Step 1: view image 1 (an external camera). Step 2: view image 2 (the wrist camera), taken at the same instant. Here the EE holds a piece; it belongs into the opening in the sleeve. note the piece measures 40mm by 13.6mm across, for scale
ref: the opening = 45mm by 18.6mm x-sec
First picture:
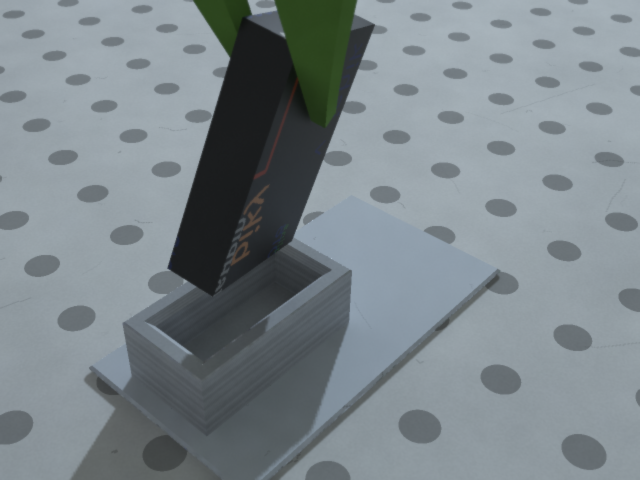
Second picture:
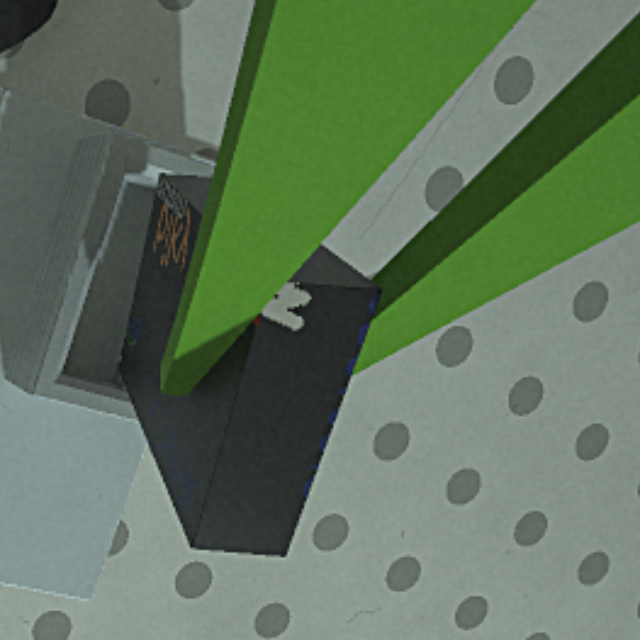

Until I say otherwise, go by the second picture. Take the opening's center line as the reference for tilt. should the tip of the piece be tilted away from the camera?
no

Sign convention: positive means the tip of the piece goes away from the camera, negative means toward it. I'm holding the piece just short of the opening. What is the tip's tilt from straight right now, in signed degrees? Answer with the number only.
11

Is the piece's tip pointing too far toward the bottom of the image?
No

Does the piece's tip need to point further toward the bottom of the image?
Yes

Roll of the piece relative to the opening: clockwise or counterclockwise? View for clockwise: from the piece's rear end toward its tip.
counterclockwise

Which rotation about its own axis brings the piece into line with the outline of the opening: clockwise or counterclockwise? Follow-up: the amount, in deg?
clockwise, 13°

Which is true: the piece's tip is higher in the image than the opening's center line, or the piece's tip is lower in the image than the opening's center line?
higher

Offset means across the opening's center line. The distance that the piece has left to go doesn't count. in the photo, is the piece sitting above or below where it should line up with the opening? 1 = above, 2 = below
1
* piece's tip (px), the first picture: (233, 254)
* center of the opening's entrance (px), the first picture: (241, 294)
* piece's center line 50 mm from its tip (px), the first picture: (295, 77)
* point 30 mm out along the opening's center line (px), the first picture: (237, 204)
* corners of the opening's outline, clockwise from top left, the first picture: (154, 320), (274, 242), (322, 270), (203, 356)
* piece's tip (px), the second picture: (171, 279)
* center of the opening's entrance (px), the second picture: (134, 286)
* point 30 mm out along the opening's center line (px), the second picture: (207, 299)
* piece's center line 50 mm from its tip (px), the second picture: (247, 387)
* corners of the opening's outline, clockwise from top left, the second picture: (130, 168), (207, 194), (138, 395), (64, 376)
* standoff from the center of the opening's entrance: 15.9 mm
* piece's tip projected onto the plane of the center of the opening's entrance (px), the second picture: (136, 274)
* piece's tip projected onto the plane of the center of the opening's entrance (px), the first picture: (236, 300)

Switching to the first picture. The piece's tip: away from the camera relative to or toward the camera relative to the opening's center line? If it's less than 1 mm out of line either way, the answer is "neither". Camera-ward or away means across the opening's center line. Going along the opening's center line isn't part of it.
toward

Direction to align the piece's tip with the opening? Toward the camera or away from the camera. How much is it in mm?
away, 2.1 mm

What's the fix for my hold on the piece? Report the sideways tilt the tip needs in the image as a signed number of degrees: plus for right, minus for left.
19°
